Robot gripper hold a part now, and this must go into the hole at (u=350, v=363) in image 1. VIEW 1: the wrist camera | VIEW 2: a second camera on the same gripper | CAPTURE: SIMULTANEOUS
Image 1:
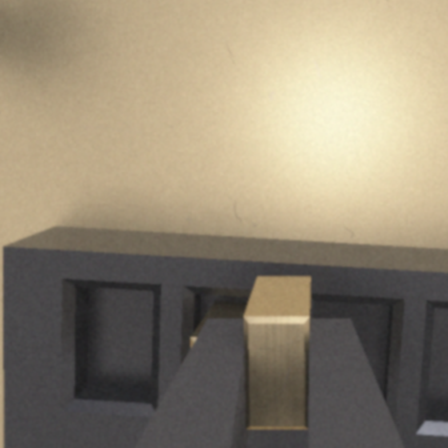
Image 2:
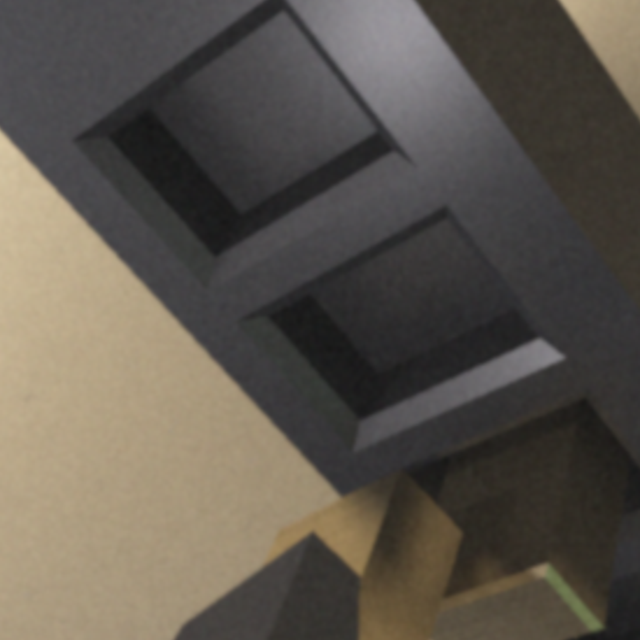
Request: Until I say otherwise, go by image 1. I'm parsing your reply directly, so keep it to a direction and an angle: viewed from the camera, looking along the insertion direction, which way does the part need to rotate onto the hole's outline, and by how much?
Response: clockwise 3.1°

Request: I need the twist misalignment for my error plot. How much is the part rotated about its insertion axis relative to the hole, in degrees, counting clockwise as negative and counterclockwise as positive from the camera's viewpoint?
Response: 3.1°

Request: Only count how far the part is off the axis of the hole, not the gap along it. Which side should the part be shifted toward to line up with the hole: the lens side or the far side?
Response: the far side

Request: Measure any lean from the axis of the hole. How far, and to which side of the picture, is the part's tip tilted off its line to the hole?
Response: 1.6° to the left

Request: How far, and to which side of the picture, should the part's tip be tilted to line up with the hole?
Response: 1.6° to the right

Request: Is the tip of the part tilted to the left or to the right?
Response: The tip is tilted to the left.

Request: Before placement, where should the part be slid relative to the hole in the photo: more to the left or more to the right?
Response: It should be slid more to the right.
